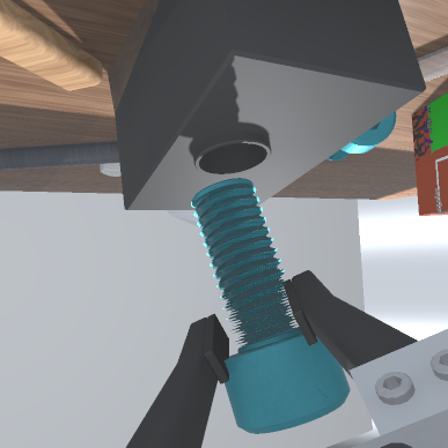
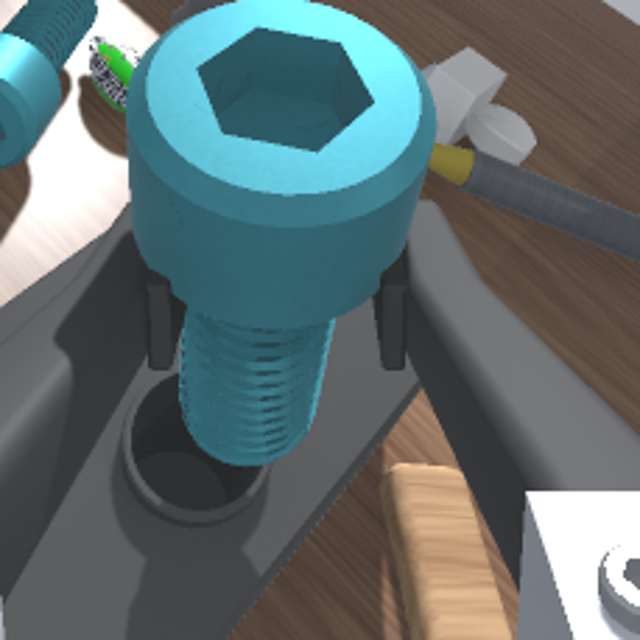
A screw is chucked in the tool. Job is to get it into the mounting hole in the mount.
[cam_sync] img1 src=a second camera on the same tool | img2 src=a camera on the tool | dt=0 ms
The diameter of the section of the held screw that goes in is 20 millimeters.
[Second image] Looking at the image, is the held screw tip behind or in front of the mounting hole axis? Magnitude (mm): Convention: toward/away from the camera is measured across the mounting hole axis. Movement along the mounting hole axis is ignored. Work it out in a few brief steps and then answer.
The second image: tip at [247, 400], mounting hole at [200, 436]
The first image: tip at [221, 192], mounting hole at [233, 159]
Let g be the gap along the axis, d the offset away from the second image's camera, and s the offset to the right in the second image
s ≈ 4.4 mm
In the second image it looks 6.8 mm out along the axis: 0.4 g + 0.92 d - 0.03 s = 6.8
In the first image it looks 8.8 mm out along the axis: 0.91 g + 0.4 d - 0.08 s = 8.8
Solving: g = 8.3 mm, d = 3.9 mm
Answer: 3.9 mm behind
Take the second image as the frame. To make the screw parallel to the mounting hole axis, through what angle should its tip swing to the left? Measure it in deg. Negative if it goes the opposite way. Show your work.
Tip at [247, 400]
50 mm back along its center line: [274, 179]
If it were straight, that would be at [339, 199]
The difference has a component of 67.9 px to the left
At about 9.21 px/mm, that's 67.9 / 9.21 = 7.4 mm
Its rear end leans asin(7.4 / 50) = 9° that way, so its tip points to the right
Answer: 9
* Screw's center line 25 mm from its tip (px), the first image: [248, 271]
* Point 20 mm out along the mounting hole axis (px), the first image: [244, 223]
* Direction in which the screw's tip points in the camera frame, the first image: [-0.30, -0.92, 0.24]
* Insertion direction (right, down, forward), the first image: [-0.16, -0.95, 0.25]
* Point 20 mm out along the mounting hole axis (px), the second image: [224, 375]
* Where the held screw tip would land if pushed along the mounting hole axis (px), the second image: [237, 424]
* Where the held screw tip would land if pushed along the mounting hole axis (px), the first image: [217, 167]
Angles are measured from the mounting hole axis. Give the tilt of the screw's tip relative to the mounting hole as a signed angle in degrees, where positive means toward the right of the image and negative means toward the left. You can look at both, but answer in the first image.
-8°
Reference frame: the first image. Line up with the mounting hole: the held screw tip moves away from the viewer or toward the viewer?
Toward
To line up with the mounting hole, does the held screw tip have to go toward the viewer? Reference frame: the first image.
Yes
